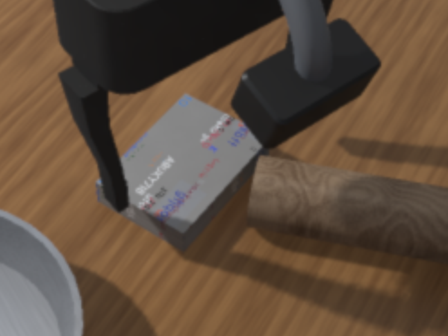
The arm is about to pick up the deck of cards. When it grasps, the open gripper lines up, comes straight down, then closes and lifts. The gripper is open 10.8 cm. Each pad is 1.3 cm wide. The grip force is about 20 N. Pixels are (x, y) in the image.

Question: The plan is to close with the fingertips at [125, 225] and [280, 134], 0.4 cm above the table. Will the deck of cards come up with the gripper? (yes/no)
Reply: yes
